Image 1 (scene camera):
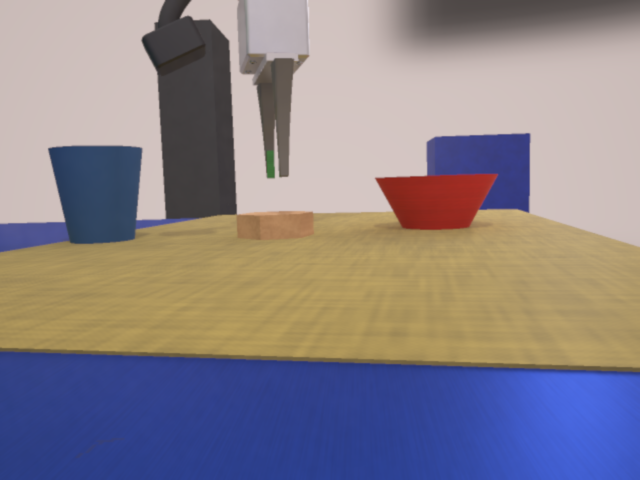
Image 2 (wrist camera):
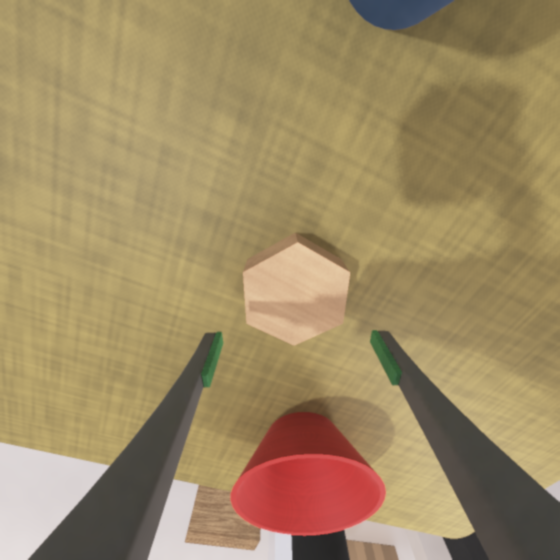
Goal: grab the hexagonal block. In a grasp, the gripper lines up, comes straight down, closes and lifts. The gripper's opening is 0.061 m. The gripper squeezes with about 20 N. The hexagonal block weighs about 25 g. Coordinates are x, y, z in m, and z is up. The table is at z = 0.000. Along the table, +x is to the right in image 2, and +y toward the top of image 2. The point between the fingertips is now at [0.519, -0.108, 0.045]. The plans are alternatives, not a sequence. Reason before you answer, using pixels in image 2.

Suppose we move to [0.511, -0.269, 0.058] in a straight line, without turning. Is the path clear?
Path of the gripper's tip: [296, 336] to [279, 549]
Height above the table: 0.045 m to 0.058 m
Nothing is in the way.
Answer: Yes

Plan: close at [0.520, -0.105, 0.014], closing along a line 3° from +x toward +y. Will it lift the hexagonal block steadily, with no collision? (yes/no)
Open fingertips: [237, 296] and [353, 290]
Their height above the table: 0.014 m
Way in: clear.
The fingers overlap it by 0.004 m from their tips.
Width at the pads: 0.051 m
Once gripped, the pads press on it head-on.
Weight: about 25 g
Center of mass: [294, 291], 0.001 m horizontally from the middle of where it's gripped
The pads can hold that.
Answer: yes
